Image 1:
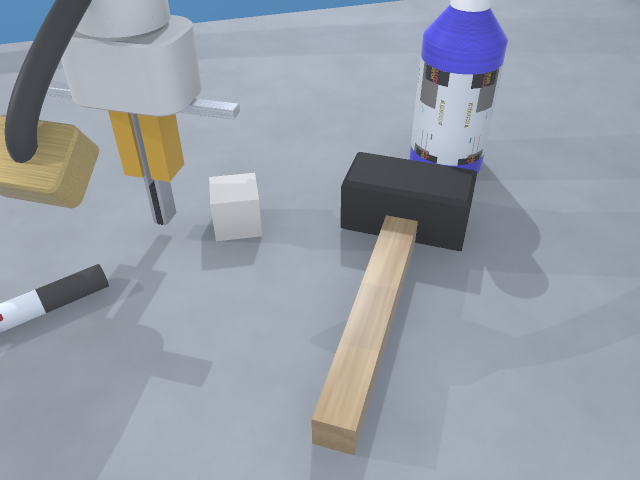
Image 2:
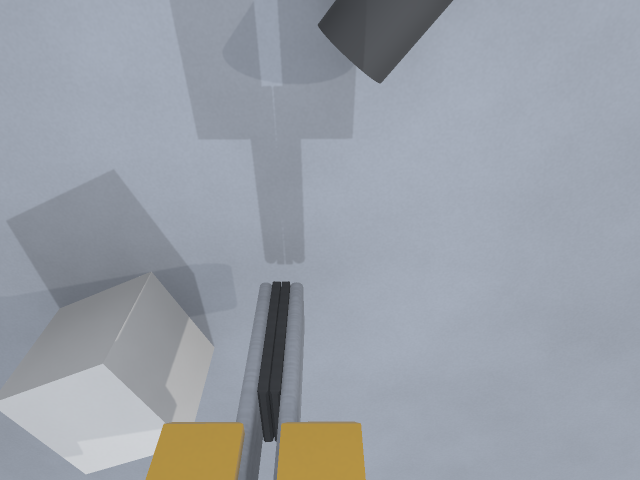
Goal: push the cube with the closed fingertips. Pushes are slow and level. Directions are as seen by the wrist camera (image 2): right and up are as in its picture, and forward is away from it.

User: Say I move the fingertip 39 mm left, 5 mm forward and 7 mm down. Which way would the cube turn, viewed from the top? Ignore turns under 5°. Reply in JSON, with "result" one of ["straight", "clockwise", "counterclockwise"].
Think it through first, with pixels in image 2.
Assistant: The push goes from [283, 305] to [139, 328].
In image 2, it goes mostly left.
The center of mass is at [119, 371]. Projected to the push's height, it's at [124, 360].
The push's line passes above the center of mass.
Pushing left, above the center of mass, turns it counterclockwise.
Answer: {"result": "counterclockwise"}

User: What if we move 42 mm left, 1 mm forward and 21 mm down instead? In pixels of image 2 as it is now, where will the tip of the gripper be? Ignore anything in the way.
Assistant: [119, 385]

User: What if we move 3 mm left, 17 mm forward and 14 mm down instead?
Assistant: [277, 343]

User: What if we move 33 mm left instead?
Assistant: [156, 305]
